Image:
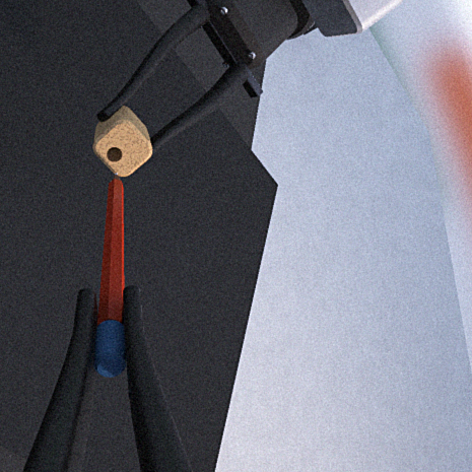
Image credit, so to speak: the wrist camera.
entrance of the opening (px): (114, 154)
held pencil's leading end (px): (116, 173)
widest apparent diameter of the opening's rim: 16 px
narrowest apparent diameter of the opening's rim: 15 px
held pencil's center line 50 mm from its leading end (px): (115, 210)
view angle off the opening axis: 19°
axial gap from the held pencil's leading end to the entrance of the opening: 0.5 mm
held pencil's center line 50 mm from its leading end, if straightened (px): (116, 212)

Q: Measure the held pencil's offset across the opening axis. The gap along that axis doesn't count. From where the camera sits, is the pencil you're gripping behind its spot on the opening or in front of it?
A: Behind

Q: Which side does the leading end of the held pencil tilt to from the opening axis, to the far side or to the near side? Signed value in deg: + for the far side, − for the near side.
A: +1

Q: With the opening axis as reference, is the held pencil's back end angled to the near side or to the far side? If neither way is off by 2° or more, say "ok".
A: ok

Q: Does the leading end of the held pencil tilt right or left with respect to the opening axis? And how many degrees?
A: right, 1°
